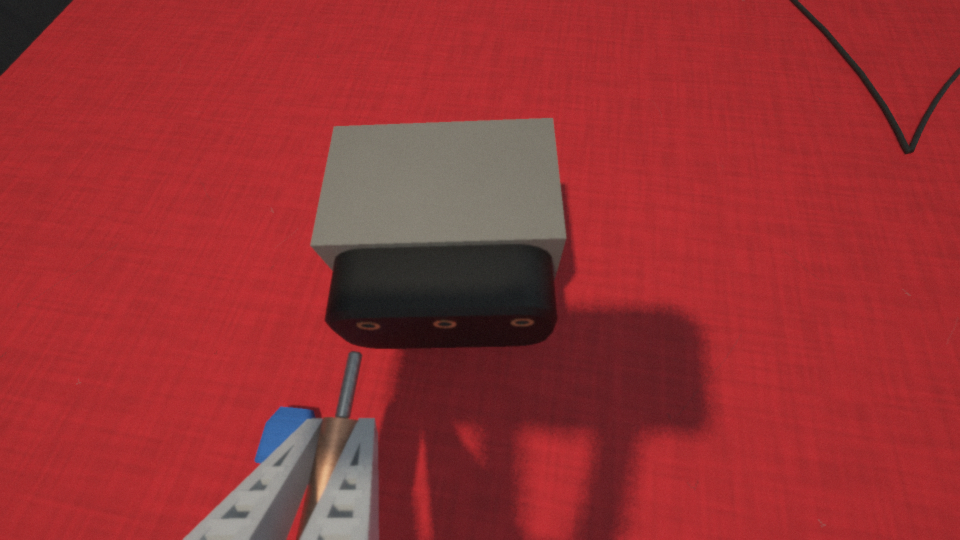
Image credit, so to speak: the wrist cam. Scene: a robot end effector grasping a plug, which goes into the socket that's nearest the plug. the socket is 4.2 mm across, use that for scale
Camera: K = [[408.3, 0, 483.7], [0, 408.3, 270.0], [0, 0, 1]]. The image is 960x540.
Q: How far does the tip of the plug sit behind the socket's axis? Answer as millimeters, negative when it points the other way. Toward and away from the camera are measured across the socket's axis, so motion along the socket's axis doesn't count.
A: 1.0

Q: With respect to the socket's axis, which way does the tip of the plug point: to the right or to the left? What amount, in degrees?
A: Right, 4°

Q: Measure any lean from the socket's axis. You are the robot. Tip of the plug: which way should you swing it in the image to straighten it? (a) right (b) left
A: b
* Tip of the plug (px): (355, 352)
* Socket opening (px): (368, 325)
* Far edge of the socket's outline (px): (368, 327)
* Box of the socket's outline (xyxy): [360, 323, 375, 328]
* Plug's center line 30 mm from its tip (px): (331, 468)
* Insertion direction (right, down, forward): [-0.01, -0.90, 0.43]
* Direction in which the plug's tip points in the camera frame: [0.08, -0.91, 0.41]
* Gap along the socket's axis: 7.8 mm
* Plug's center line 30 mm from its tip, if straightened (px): (340, 469)
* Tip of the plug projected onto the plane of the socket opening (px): (359, 326)
